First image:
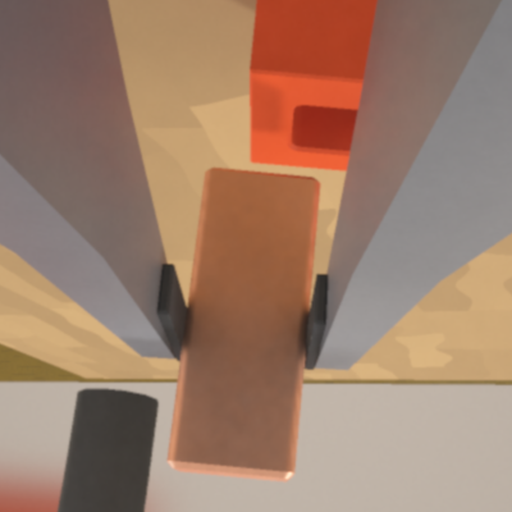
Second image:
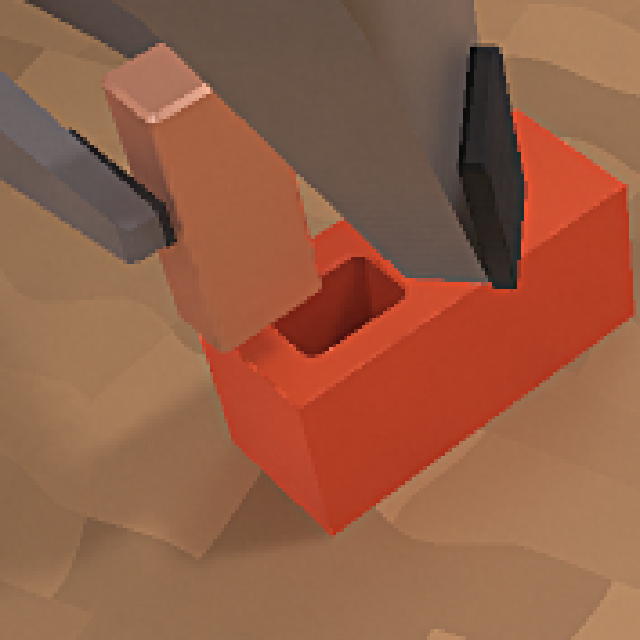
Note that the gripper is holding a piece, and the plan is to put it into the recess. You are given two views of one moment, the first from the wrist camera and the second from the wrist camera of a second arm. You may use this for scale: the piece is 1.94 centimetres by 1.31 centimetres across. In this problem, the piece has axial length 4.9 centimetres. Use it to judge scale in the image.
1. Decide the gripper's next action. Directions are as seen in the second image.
Swing the piece's rear end 2° away from the viewer, pivoting on its tip. Shift the piece 12.6 mm to the right and 6.7 mm away from the viewer. Then slide it straight in.

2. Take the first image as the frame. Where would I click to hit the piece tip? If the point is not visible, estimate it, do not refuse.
(263, 187)

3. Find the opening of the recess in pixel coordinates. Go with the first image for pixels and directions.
(348, 133)

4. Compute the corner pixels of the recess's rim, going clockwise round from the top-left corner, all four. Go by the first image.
(294, 106), (413, 117), (397, 158), (290, 149)

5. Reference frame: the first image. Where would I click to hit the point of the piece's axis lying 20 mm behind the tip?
(251, 296)

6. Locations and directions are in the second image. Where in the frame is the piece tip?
(251, 301)

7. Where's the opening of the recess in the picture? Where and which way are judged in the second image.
(335, 302)

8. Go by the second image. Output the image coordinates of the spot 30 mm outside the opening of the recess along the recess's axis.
(304, 168)

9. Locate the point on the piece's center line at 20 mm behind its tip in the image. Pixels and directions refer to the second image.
(226, 212)

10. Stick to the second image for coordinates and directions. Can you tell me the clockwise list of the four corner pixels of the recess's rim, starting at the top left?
(259, 313), (358, 249), (410, 291), (310, 358)

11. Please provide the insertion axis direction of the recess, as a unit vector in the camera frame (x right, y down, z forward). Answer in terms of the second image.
[0.02, 0.71, 0.70]

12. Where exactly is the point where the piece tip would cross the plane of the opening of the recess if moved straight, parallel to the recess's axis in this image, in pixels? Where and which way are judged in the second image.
(265, 351)

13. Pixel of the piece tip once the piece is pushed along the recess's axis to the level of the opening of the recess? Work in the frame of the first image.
(268, 128)

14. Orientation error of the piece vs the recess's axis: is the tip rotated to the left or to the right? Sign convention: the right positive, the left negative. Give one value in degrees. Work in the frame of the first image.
1
